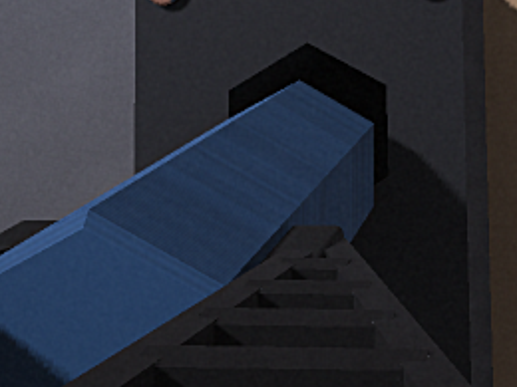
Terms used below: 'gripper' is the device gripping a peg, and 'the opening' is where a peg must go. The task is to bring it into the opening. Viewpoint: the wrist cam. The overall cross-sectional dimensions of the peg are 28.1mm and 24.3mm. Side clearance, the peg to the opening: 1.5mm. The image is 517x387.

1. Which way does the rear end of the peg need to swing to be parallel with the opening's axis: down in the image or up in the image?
Up
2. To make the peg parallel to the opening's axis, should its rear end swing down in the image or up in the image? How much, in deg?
Up, 11 deg
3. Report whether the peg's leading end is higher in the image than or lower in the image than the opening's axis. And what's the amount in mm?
Lower, 4.7 mm
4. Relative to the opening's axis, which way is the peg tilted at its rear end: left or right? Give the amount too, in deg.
Right, 1 deg
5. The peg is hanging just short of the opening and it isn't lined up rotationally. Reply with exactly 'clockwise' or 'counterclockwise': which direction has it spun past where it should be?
clockwise
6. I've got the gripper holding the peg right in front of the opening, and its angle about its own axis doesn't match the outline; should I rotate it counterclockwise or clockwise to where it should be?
Rotate it 3° counterclockwise.
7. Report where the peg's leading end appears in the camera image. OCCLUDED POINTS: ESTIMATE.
[302, 161]
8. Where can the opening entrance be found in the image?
[308, 133]
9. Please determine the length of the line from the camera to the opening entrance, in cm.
18.0 cm
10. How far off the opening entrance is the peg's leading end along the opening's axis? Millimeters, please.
Can't tell exactly from nearly end-on: probably 0 to 7 mm. A side view would settle it.
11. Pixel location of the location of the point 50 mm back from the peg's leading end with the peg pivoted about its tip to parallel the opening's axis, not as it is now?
[187, 177]
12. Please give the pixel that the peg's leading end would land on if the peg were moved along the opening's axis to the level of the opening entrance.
[309, 160]
